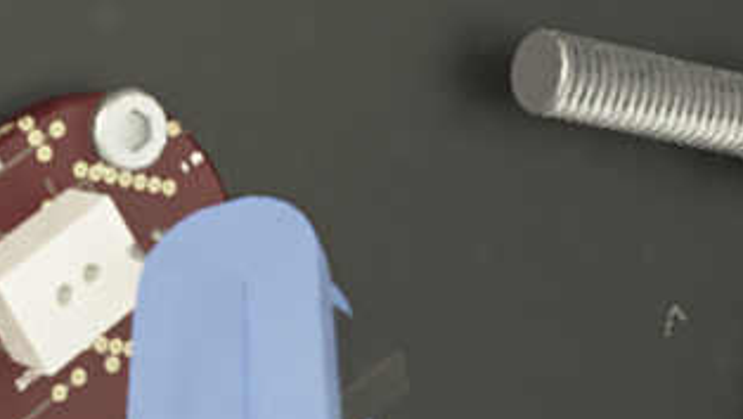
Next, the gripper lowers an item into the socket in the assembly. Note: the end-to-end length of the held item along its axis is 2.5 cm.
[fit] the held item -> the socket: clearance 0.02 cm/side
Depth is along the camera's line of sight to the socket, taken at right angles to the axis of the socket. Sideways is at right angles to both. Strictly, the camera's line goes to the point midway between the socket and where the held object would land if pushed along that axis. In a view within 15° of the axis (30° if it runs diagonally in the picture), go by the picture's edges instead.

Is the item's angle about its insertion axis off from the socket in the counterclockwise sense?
No.

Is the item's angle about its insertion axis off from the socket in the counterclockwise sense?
No.

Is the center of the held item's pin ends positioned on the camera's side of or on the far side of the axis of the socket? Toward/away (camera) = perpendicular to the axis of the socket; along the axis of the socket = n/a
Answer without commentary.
Far side

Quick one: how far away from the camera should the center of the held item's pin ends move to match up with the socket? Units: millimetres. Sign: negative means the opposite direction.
-3.6

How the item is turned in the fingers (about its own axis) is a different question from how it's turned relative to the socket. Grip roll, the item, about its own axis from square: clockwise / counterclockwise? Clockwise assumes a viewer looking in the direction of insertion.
Clockwise

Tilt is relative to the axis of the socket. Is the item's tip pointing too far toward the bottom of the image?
No

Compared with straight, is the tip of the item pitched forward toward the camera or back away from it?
The tip is pitched forward toward the camera.

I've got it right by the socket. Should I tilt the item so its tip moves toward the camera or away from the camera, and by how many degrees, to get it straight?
Tip away from the camera, 15°

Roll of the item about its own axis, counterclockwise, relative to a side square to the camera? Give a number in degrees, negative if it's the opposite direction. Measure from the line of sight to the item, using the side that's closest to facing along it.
-34
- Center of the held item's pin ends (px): (145, 241)
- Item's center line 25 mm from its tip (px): (369, 393)
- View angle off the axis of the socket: 25°
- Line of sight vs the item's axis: 44°
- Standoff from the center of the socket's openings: 1.6 mm
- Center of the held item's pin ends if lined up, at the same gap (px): (88, 287)
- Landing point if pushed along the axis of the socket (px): (135, 238)
